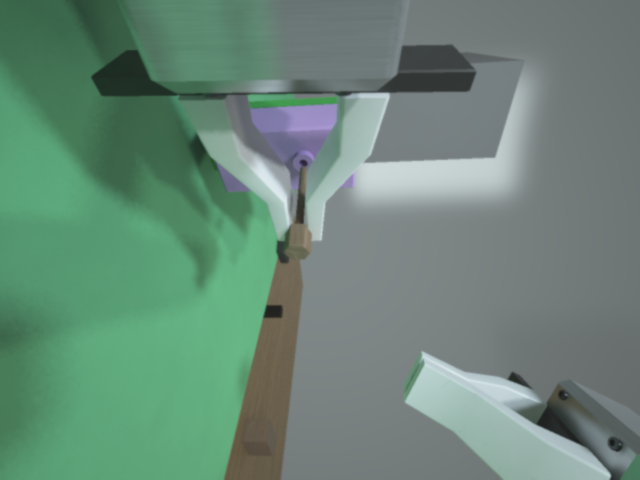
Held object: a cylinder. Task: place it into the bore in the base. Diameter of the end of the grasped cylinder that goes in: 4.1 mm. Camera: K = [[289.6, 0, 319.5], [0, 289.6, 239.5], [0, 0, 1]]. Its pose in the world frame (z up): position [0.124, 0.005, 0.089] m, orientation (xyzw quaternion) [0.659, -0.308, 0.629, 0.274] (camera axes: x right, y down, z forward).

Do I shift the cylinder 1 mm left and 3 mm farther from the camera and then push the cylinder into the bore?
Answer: Yes. It's already straight, so go ahead.

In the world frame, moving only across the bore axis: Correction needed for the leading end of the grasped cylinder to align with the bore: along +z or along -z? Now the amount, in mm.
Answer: -z, 1 mm

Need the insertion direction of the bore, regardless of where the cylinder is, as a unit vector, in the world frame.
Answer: [1.00, 0.00, 0.00]

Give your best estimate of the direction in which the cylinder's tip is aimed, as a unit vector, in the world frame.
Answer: [1.00, 0.01, -0.01]

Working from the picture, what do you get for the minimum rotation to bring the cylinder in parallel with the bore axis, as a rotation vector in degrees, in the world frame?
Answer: [0, 0, 0]
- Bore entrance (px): [303, 163]
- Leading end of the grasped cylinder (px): [303, 169]
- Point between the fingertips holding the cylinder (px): [300, 223]
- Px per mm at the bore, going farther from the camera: 1.4
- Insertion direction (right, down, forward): [0.02, -0.75, 0.66]
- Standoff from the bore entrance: 9 mm
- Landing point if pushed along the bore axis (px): [304, 159]
